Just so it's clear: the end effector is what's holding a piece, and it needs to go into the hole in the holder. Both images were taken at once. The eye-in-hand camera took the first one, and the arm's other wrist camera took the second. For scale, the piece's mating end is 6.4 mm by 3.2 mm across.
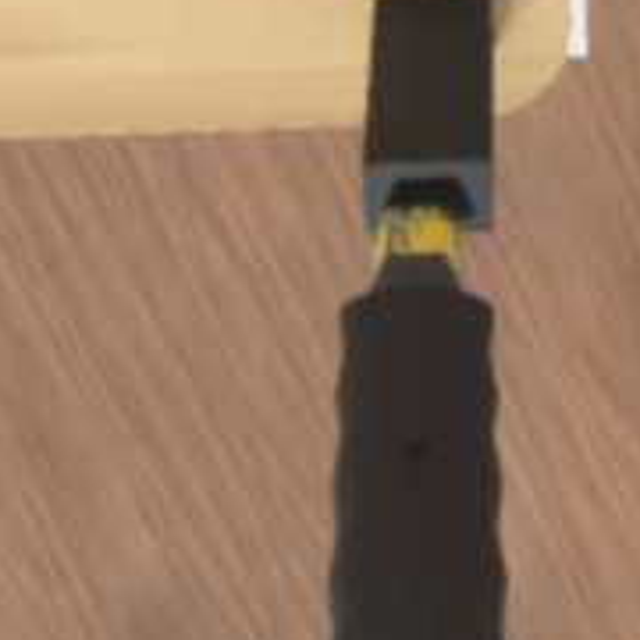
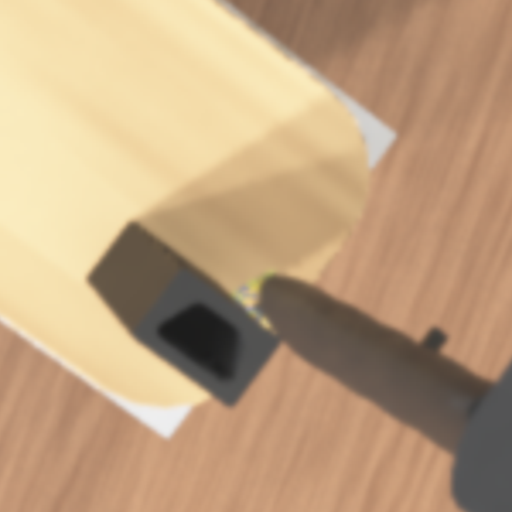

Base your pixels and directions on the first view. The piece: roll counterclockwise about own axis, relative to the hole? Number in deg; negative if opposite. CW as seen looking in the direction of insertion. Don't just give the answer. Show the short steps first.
Across its tip, its midline runs from [371, 227] to [460, 226]
Matched to the hole, that would run from [371, 229] to [460, 224]
So it's rolled about 2° clockwise
Final answer: -2
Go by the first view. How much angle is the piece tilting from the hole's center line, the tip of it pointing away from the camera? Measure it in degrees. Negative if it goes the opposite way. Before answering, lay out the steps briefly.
If it were straight, the piece would be seen about 35° from end-on
It's seen about 32° from end-on
Its tail end leans 35 - 32 = 3° closer to the camera, so its tip points farther from the camera
Final answer: 3
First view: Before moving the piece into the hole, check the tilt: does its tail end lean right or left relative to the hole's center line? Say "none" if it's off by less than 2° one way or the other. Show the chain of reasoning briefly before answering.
Tip at [415, 226]
30 mm back along its center line: [416, 483]
If it were straight, that would be at [404, 503]
The difference has a component of 11.3 px right
At about 16.22 px/mm, that's 11.3 / 16.22 = 0.7 mm
Its tail end leans asin(0.7 / 30) = 1° that way, so its tip points left
Final answer: none
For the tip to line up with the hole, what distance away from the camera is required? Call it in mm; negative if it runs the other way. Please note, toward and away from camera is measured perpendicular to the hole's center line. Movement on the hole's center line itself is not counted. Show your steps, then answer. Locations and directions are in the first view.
The first view: tip at [415, 226], hole at [428, 198]
The second view: tip at [278, 305], hole at [207, 339]
Let g be the gap along the axis, d the offset away from the first view's camera, and s the offset to the right in the first view
s ≈ -0.8 mm
In the first view it looks 2.0 mm out along the axis: 0.56 g + 0.83 d = 2.0
In the second view it looks 5.3 mm across the axis (right is positive): -1.0 d + 0.08 s = 5.3
Solving: g = 11.5 mm, d = -5.4 mm
Final answer: 5.4
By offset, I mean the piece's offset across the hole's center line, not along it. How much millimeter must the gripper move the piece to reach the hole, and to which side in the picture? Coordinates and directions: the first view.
0.8 mm to the right
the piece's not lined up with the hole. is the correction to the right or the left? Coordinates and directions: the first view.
to the right
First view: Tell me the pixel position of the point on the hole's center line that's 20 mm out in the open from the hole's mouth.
[422, 361]
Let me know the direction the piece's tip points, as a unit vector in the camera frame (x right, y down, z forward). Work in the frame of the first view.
[0.07, -0.51, 0.86]
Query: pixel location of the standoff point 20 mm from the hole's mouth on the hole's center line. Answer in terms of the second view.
[259, 393]
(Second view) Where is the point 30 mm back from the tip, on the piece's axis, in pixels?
[404, 379]
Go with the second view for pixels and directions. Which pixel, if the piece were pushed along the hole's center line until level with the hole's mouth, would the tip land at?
[247, 278]
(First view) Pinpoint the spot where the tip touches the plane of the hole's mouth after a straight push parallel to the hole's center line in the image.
[419, 139]
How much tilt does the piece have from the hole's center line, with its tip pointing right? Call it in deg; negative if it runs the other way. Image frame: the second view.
-3
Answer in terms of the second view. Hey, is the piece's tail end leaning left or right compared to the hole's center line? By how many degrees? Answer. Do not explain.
right, 3°
